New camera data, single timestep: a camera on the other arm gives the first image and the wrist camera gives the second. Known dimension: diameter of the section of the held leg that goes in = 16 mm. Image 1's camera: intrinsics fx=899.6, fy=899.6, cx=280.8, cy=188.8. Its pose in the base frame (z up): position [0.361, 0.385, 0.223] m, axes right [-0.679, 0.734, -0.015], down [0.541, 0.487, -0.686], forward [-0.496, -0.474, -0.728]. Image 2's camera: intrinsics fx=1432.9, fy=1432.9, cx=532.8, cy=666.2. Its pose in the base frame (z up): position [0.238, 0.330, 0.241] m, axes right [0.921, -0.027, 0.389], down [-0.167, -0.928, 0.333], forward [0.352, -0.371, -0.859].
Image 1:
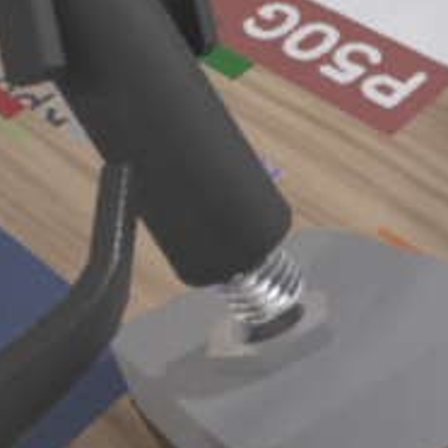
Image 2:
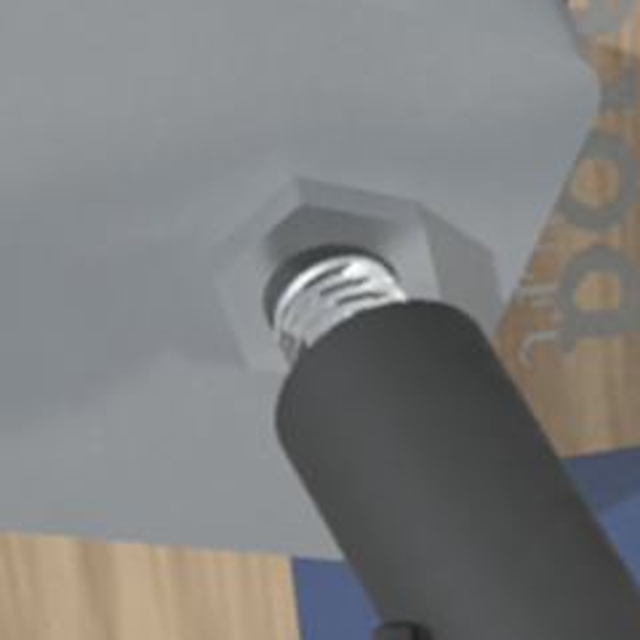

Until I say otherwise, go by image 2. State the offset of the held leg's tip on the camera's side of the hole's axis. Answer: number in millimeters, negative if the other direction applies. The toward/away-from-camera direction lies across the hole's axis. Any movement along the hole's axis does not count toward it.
+3.5
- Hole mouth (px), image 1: [267, 322]
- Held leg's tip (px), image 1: [270, 299]
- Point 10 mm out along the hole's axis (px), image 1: [250, 280]
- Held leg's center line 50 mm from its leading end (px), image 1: [142, 98]
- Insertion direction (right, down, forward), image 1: [0.33, 0.90, 0.27]
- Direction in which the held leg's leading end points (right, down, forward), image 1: [0.46, 0.78, 0.42]
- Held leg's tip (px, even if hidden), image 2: [335, 309]
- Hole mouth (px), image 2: [333, 300]
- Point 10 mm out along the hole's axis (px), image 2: [344, 357]
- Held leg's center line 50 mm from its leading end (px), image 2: [518, 620]
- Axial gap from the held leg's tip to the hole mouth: 5.6 mm
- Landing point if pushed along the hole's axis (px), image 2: [328, 278]
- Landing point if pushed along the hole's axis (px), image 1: [279, 322]
